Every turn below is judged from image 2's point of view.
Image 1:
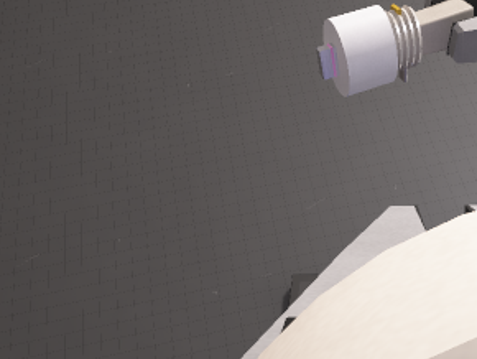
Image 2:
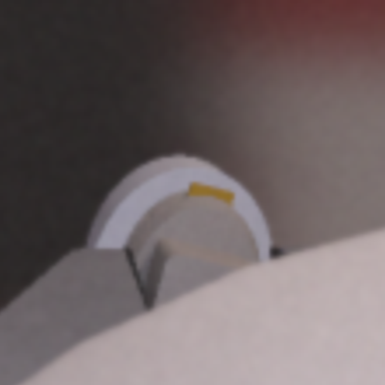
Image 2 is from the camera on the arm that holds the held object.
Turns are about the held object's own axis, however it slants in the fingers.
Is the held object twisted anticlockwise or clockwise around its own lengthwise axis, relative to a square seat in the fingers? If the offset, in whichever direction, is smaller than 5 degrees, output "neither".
Clockwise
